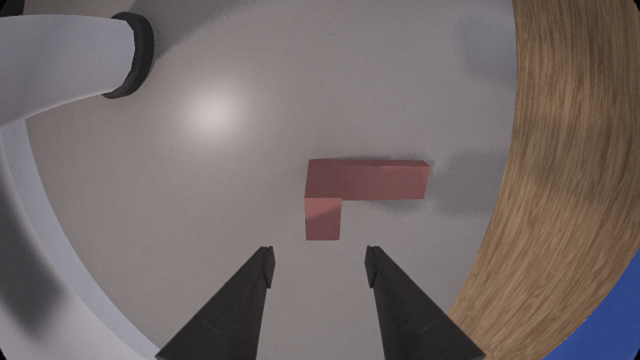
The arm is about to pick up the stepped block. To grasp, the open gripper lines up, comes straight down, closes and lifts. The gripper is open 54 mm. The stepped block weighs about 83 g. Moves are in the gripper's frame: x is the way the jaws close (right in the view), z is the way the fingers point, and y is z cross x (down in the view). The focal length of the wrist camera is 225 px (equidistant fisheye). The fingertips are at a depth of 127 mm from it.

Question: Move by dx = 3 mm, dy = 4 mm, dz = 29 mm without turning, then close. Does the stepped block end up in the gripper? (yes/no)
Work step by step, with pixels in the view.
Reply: Open fingertips: [285, 229] and [361, 229]
Their height above the table: 59 mm
Way in: clear.
The fingers overlap it by 9 mm from their tips.
Width at the pads: 22 mm
Once gripped, the pads press on it head-on.
Weight: about 83 g
Center of mass: [351, 187], 28 mm horizontally from the middle of where it's gripped
The pads can hold that.
Answer: yes

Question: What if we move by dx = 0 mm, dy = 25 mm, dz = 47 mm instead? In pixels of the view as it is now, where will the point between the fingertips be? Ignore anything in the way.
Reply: [319, 237]

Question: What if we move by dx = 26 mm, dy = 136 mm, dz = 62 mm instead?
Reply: [342, 298]
